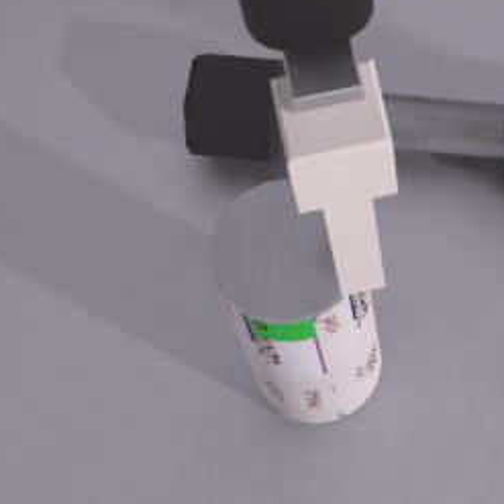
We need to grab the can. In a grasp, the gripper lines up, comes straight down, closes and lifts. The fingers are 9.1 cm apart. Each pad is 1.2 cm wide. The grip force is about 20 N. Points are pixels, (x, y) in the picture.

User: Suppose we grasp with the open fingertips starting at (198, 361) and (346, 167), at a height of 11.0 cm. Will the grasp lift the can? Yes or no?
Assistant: Yes
